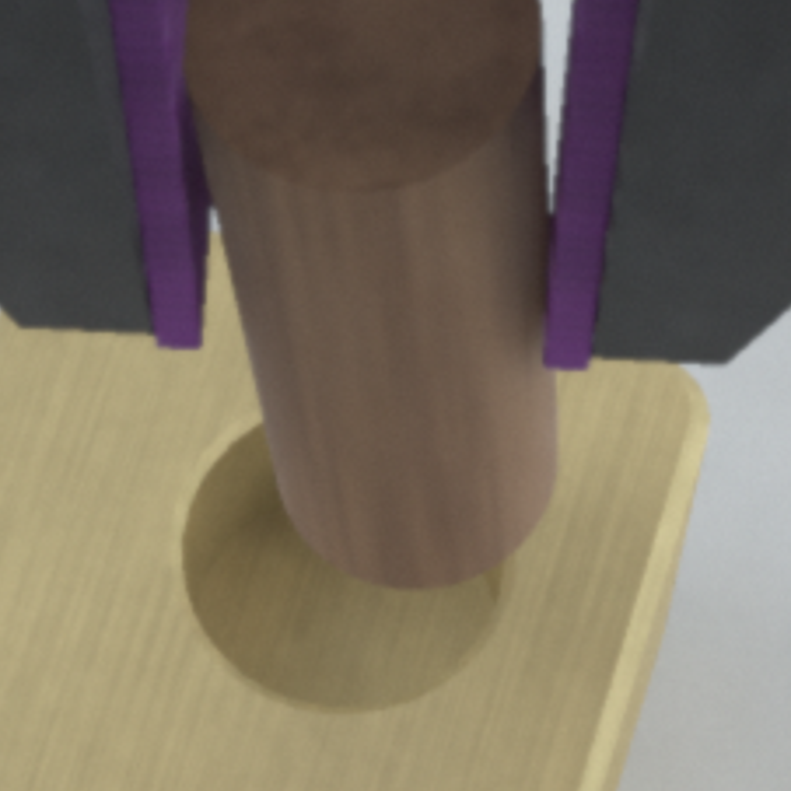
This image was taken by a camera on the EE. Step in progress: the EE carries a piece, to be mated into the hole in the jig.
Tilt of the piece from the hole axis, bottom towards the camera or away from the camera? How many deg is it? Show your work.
If it were straight, the piece would be seen about 22° from end-on
It's seen about 22° from end-on
Its tail end leans 22 - 22 = 0°
Answer: 0°
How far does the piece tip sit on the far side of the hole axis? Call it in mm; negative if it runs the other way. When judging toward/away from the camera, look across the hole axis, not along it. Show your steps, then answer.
Bottom at [417, 456], hole at [343, 548]
Gap along the axis ≈ 12.0 mm
Pushed straight in, it lands at [414, 555]
Its miss has a component of 7.4 px towards the camera
Scale that way ≈ 20.72 px/mm
Offset = 7.4 / 20.72 = 0.4 mm
Answer: -0.4
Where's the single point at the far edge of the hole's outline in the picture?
[343, 396]
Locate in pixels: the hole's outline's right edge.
[505, 548]
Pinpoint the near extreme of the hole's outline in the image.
[342, 703]
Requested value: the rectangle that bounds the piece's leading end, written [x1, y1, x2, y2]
[276, 325, 557, 588]
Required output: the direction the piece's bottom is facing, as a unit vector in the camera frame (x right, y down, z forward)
[0.06, 0.23, 0.97]
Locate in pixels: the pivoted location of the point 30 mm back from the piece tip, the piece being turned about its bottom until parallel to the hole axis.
[425, 128]
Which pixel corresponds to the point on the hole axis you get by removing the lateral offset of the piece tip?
[340, 448]
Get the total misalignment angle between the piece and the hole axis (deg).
3°
